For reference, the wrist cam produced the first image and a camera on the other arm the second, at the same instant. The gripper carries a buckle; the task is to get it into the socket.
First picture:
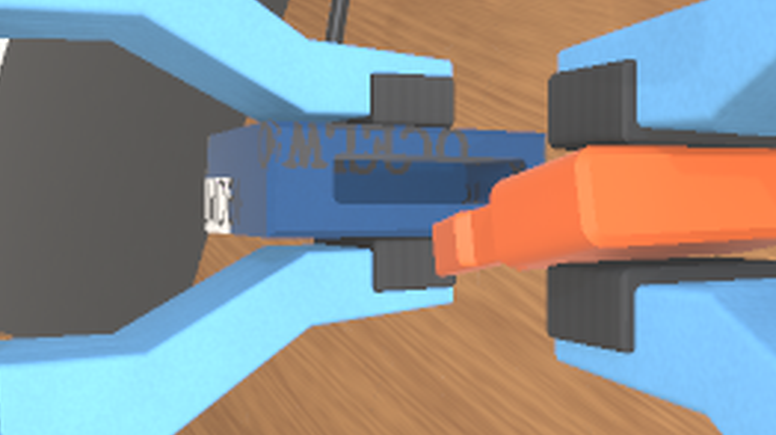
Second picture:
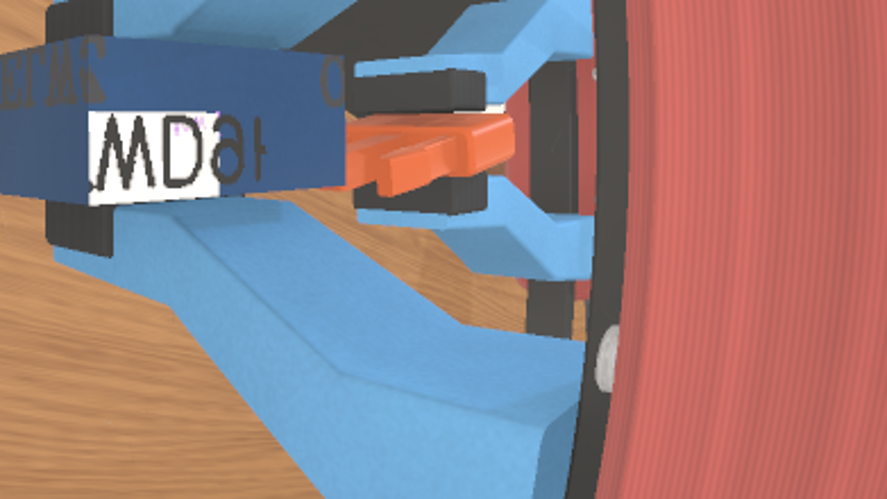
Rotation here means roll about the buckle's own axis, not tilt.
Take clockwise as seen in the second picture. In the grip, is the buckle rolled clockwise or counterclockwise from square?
clockwise
